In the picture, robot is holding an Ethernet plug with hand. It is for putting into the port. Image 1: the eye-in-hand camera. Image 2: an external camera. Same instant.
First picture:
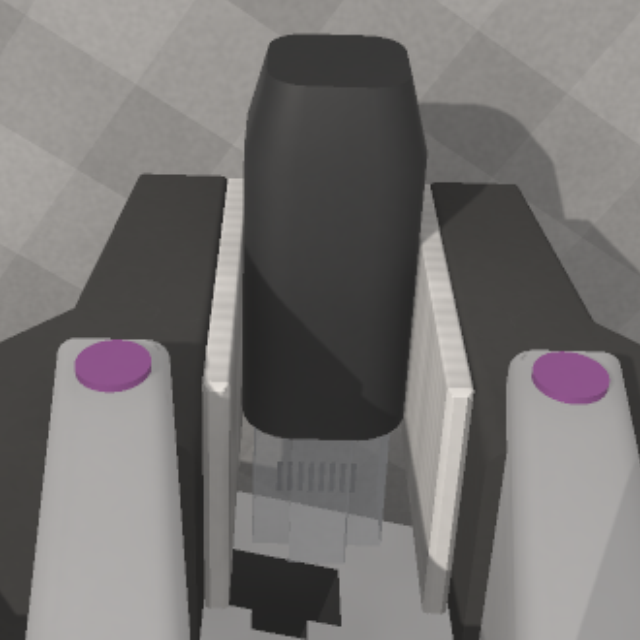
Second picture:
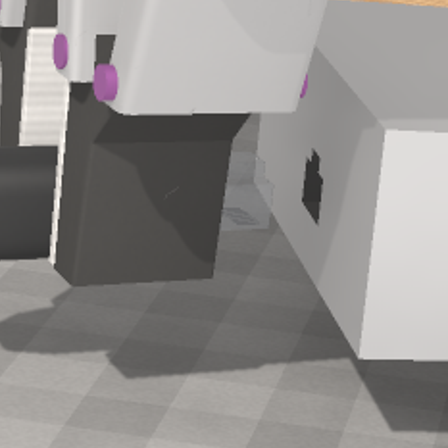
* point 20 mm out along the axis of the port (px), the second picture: (172, 184)
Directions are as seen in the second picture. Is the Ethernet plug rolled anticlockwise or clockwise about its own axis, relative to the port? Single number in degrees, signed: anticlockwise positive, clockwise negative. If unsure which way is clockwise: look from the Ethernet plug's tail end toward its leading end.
-0.7
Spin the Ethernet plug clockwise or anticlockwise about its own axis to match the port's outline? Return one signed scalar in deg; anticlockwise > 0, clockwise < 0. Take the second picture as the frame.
0.7
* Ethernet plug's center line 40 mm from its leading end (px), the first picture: (335, 130)
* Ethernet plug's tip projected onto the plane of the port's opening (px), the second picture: (309, 195)
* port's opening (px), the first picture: (279, 585)
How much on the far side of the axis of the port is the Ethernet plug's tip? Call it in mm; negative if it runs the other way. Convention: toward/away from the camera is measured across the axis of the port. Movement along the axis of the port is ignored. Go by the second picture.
1.6
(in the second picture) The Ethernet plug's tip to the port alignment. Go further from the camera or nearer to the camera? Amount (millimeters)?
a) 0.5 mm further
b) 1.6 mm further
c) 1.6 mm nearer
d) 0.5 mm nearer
c
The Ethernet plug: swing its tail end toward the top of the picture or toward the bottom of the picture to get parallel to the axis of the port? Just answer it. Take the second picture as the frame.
up
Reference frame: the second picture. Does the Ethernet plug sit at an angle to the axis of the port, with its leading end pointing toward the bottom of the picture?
no
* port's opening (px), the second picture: (312, 190)
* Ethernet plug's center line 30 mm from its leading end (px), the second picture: (53, 201)
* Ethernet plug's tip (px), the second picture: (255, 193)
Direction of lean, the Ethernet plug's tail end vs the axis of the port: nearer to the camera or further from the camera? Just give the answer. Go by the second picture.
nearer
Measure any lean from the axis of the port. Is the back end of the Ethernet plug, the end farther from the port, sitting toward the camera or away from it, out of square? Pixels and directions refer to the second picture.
Toward the camera
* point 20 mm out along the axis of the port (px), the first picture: (340, 426)
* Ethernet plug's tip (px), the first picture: (315, 520)
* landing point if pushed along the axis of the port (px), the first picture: (293, 578)
